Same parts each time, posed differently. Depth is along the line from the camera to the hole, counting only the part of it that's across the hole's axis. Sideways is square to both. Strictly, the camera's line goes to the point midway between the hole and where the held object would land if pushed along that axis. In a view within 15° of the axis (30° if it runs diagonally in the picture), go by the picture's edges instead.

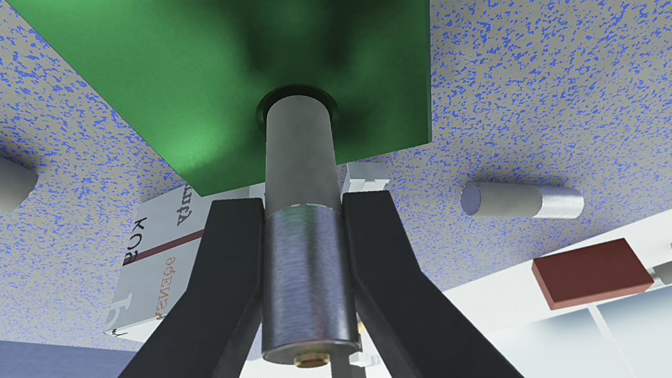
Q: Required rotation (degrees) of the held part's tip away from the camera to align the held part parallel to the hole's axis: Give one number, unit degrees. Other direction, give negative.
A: 0

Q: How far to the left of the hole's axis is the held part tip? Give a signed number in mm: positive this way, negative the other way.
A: 0
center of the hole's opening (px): (298, 119)
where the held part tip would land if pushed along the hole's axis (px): (298, 119)
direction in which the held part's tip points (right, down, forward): [-0.10, -0.80, 0.60]

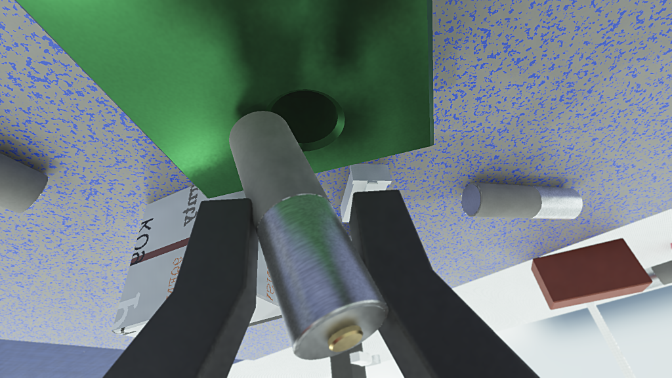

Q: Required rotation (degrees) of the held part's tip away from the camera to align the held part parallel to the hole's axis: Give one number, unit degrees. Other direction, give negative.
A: -11

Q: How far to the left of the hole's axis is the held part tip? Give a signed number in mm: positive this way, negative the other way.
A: 10
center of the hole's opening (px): (304, 123)
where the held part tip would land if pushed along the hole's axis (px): (260, 131)
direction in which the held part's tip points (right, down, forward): [-0.38, -0.64, 0.67]

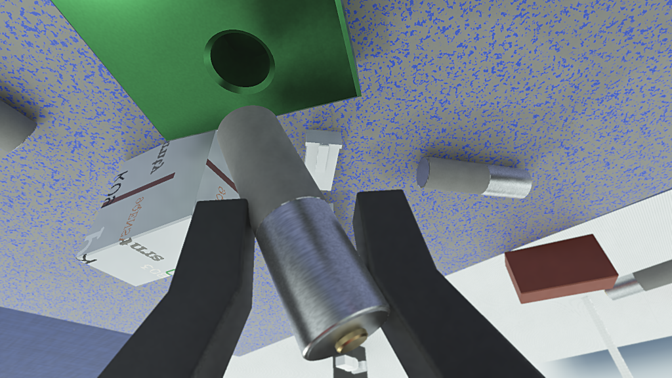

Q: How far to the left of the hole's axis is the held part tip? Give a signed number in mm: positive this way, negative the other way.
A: -6
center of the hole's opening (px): (240, 64)
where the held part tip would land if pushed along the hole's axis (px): (260, 68)
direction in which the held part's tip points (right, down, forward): [-0.44, -0.68, 0.58]

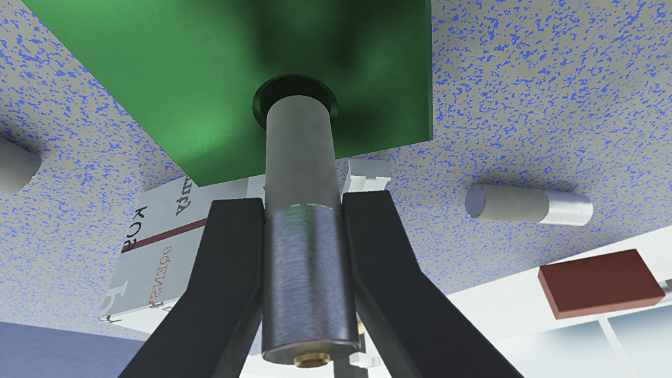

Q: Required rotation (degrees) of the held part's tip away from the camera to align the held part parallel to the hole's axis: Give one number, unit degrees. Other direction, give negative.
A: 0

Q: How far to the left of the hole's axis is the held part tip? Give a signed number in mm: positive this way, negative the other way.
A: -1
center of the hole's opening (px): (295, 110)
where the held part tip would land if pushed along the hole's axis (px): (298, 117)
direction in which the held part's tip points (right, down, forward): [-0.10, -0.80, 0.60]

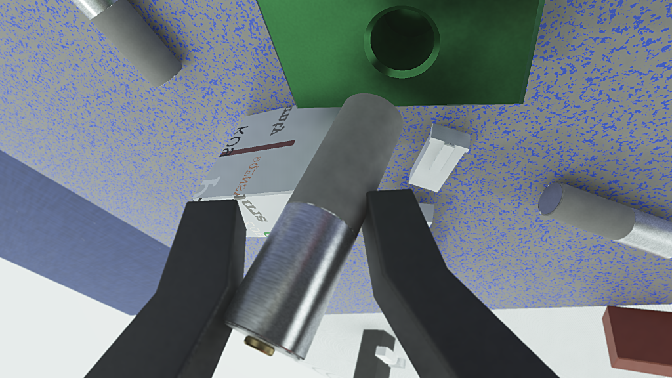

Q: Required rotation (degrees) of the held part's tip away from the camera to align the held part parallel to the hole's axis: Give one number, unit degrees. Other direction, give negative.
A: 7

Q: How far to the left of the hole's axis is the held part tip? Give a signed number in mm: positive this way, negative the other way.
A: 1
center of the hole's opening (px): (400, 44)
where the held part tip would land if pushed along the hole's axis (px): (391, 58)
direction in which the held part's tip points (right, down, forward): [0.39, -0.78, 0.48]

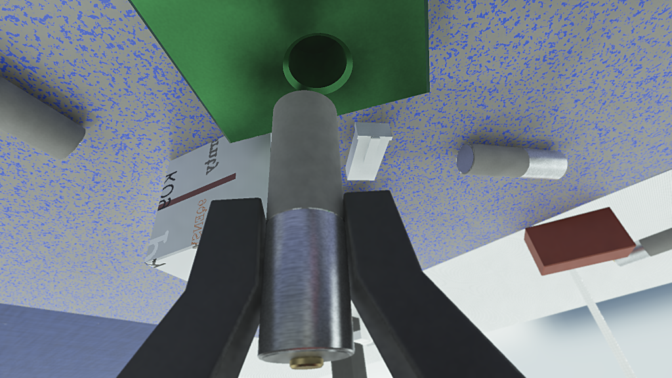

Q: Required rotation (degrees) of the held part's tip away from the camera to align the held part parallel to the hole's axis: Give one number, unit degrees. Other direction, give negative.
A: 4

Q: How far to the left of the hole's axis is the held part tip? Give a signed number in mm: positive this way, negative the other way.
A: 4
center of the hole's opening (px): (318, 66)
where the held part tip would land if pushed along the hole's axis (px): (300, 55)
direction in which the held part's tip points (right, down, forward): [-0.05, -0.84, 0.54]

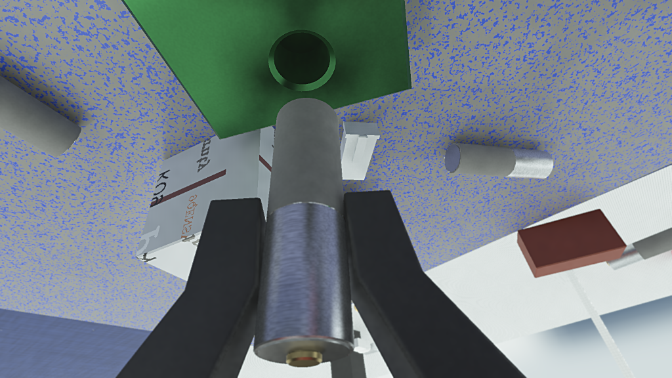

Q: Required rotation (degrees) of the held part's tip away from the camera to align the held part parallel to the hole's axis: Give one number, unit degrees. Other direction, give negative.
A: 0
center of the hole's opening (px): (302, 62)
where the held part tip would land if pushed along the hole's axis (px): (302, 56)
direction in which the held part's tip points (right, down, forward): [-0.04, -0.77, 0.63]
